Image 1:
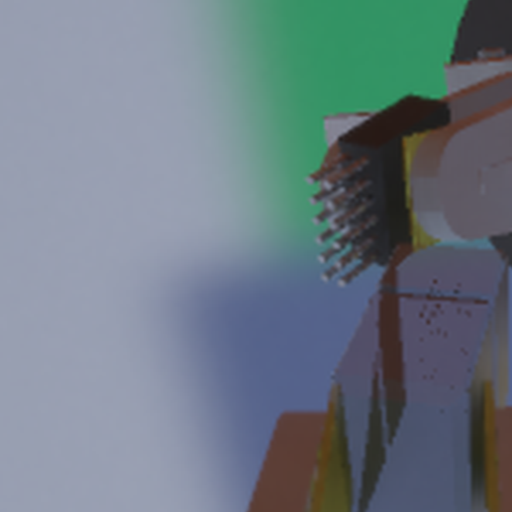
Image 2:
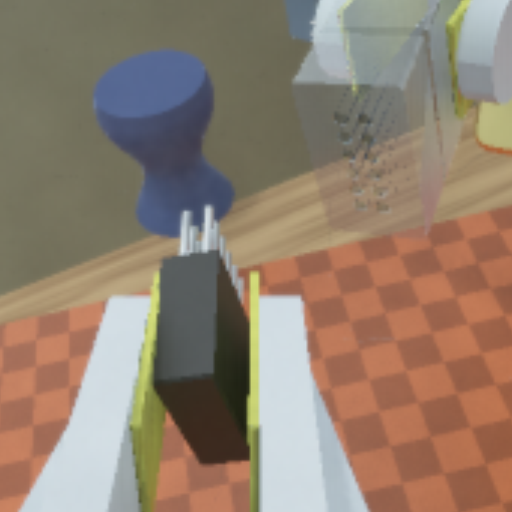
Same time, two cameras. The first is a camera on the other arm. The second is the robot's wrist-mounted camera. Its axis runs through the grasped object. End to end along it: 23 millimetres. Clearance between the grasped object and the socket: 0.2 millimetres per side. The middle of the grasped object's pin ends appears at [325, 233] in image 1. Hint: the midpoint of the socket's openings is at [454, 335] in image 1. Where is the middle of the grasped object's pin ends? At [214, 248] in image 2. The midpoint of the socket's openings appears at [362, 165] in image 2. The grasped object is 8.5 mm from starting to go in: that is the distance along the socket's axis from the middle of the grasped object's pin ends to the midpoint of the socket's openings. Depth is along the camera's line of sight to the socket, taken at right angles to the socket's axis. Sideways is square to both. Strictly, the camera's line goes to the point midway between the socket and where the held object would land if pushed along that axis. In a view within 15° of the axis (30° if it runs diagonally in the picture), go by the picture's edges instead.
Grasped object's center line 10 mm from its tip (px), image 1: [377, 197]
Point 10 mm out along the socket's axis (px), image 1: [470, 287]
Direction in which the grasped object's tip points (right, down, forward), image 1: [-0.54, 0.52, -0.66]
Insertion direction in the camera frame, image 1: [-0.20, 0.56, -0.80]
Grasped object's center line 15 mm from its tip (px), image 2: [209, 359]
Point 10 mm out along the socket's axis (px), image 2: [333, 234]
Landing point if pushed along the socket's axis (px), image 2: [241, 196]
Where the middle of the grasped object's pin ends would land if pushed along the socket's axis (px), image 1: [302, 270]

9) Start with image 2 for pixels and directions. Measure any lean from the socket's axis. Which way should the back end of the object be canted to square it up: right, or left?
It should be canted left.

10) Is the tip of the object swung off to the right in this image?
No.

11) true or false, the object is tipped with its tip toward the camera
false

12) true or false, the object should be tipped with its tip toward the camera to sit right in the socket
true

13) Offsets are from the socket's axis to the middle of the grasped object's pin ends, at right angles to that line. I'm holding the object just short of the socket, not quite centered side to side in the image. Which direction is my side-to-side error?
Leftward.

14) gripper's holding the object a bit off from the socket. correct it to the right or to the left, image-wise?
to the right

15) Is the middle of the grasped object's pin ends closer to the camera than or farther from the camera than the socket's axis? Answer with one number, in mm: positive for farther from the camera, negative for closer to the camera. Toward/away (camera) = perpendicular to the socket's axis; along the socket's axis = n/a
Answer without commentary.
+14.0

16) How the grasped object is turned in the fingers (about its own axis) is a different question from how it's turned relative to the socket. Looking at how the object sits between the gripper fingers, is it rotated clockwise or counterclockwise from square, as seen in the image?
Counterclockwise

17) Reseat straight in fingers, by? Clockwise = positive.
+14°

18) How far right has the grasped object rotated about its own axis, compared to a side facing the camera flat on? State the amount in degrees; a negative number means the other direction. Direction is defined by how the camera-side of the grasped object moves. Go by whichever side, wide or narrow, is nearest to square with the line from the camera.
-18

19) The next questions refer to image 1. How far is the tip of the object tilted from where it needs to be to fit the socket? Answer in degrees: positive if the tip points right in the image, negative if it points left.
-19°
